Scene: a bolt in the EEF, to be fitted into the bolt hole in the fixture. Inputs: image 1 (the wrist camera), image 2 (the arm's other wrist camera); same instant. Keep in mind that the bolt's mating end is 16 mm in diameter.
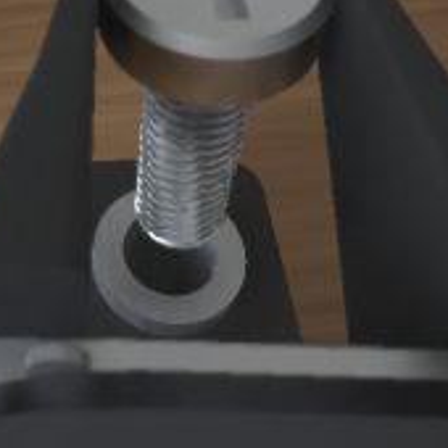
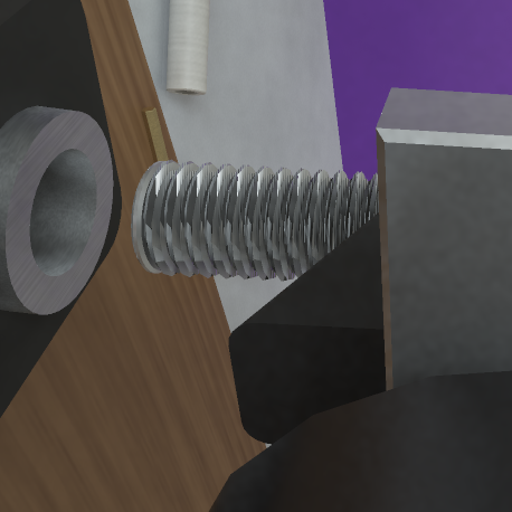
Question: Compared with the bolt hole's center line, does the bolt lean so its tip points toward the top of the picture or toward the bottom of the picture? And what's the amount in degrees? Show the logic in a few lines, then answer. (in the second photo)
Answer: Tip at (156, 216)
20 mm back along its center line: (303, 224)
If it were straight, that would be at (304, 235)
The difference has a component of 10.4 px toward the top of the picture
At about 7.27 px/mm, that's 10.4 / 7.27 = 1.4 mm
Its tail end leans asin(1.4 / 20) = 4° that way, so its tip points toward the bottom of the picture
Final answer: Down, 4°
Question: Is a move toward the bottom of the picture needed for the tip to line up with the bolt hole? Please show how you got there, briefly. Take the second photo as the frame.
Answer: Tip at (156, 216), bolt hole at (65, 212)
Gap along the axis ≈ 11.1 mm
Pushed straight in, it lands at (71, 206)
Its miss has a component of 7.0 px toward the top of the picture
Scale that way ≈ 7.46 px/mm
Offset = 7.0 / 7.46 = 0.9 mm
Final answer: Yes
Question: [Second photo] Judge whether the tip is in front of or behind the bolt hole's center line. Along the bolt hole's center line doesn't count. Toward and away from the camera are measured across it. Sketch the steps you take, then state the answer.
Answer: The second photo: tip at (156, 216), bolt hole at (65, 212)
The first photo: tip at (180, 209), bolt hole at (170, 251)
Let g be the gap along the axis, d the offset away from the second photo's camera, and s the offset downward in the second photo
s ≈ -0.9 mm
In the second photo it looks 10.6 mm out along the axis: 0.9 g + 0.43 d = 10.6
In the first photo it looks 7.0 mm out along the axis: 0.52 g + 0.81 d - 0.27 s = 7.0
Solving: g = 11.2 mm, d = 1.1 mm
Final answer: Behind
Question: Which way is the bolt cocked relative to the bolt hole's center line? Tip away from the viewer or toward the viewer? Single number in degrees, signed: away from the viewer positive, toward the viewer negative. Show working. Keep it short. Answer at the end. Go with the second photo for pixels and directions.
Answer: Tip at (156, 216)
20 mm back along its center line: (303, 224)
If it were straight, that would be at (304, 235)
The difference has a component of 1.5 px toward the viewer
At about 1.45 px/mm, that's 1.5 / 1.45 = 1.0 mm
Its tail end leans asin(1.0 / 20) = 3° that way, so its tip points away from the viewer
Final answer: 3
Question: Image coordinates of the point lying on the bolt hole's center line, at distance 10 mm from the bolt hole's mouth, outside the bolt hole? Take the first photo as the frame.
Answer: (179, 221)
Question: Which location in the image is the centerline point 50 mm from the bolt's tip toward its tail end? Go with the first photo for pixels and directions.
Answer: (210, 7)
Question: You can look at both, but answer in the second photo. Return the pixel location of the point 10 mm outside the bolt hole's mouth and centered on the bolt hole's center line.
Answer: (142, 222)
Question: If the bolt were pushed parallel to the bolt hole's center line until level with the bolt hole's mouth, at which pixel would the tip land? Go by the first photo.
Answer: (169, 243)
